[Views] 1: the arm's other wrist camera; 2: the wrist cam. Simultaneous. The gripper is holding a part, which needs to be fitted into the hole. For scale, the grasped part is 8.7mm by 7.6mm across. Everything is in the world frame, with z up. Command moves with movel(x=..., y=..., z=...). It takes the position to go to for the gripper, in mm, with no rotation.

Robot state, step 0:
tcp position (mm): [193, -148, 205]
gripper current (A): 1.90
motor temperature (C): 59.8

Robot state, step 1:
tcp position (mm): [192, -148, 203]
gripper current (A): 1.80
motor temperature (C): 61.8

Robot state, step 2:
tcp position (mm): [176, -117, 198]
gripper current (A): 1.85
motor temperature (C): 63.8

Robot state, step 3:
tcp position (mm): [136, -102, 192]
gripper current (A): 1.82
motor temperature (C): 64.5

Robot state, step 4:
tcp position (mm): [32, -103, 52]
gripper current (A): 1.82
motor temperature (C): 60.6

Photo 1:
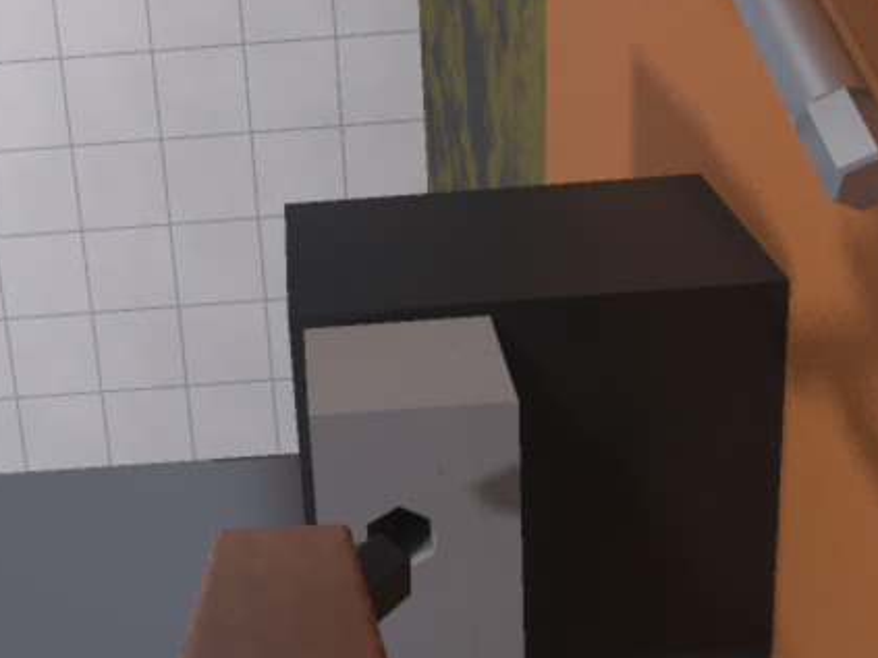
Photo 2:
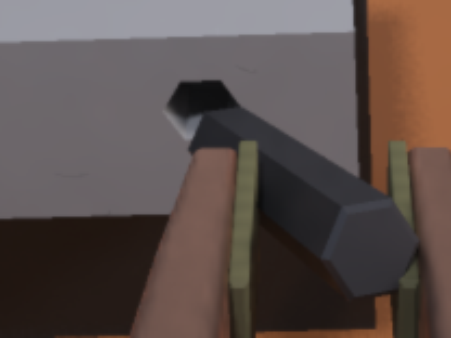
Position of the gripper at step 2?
[176, -117, 198]

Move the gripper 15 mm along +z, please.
movel(x=32, y=-103, z=67)
